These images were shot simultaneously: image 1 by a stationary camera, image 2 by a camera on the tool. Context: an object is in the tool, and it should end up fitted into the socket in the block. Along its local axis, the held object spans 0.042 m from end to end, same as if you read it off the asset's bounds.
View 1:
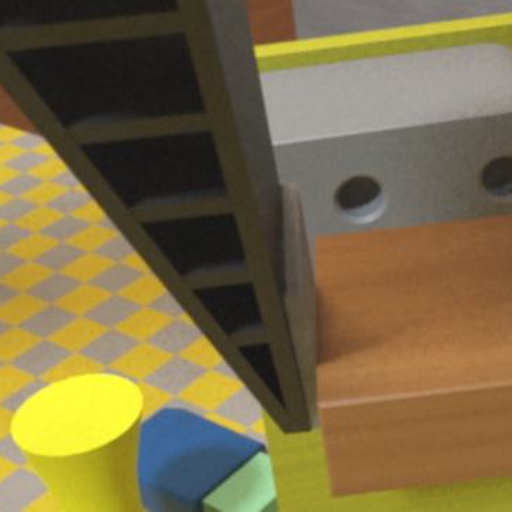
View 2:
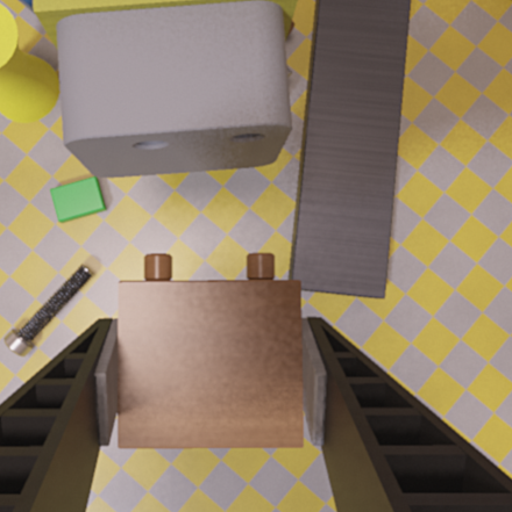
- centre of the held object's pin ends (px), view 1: (463, 237)
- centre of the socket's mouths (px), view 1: (433, 188)
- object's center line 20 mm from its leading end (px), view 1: (480, 318)
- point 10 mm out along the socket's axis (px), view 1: (443, 218)
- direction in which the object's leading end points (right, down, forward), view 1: [-0.10, -0.45, 0.89]
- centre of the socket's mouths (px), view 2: (198, 141)
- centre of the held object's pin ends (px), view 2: (209, 253)
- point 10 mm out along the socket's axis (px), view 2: (201, 182)
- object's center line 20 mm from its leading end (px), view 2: (209, 341)
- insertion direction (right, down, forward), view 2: [-0.07, -0.99, 0.08]
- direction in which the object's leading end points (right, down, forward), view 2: [-0.01, -1.00, 0.07]
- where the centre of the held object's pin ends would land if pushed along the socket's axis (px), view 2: (200, 134)
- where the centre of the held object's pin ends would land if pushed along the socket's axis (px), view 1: (432, 151)
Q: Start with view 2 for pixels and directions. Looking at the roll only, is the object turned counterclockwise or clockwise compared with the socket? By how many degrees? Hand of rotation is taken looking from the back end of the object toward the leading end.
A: 0°
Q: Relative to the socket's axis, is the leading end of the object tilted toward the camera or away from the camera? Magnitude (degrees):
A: 0°
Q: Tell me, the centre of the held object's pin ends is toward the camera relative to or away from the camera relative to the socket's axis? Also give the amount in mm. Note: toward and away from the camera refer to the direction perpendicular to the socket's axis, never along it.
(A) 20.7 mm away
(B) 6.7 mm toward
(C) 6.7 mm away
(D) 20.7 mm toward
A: B
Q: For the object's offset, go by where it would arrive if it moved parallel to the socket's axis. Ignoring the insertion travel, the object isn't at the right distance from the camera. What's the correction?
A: Move it farther from the camera.
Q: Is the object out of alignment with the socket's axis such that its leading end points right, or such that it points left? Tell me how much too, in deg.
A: 4° right
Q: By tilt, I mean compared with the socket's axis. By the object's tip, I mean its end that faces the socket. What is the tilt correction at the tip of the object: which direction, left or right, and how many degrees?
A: Left, 4°
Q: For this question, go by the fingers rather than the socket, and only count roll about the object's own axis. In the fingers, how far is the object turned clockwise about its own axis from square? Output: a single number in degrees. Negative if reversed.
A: 0
